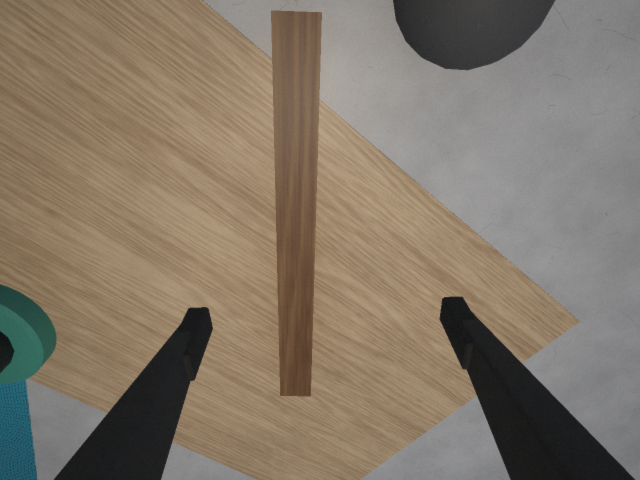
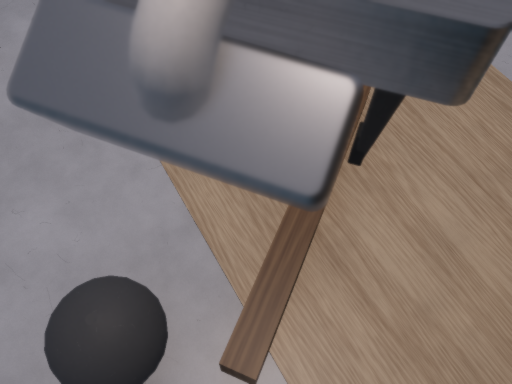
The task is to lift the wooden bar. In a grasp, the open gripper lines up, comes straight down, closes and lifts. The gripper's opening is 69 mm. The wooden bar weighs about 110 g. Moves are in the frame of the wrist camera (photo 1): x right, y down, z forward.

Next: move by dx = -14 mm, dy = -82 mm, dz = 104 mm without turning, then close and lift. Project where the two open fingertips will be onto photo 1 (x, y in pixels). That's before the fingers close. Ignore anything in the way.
[239, 138] and [359, 132]

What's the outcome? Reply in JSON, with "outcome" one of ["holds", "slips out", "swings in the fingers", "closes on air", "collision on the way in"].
{"outcome": "holds"}

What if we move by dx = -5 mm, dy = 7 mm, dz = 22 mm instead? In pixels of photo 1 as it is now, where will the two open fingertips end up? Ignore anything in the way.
[215, 324] and [407, 316]

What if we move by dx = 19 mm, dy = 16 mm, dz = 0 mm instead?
[275, 371] and [504, 361]

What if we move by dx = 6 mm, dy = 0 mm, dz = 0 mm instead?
[231, 318] and [460, 308]

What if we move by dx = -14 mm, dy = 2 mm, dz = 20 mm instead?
[189, 311] and [383, 303]

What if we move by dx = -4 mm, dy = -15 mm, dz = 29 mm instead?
[222, 261] and [404, 253]

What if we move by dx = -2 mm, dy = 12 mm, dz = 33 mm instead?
[230, 332] and [408, 324]
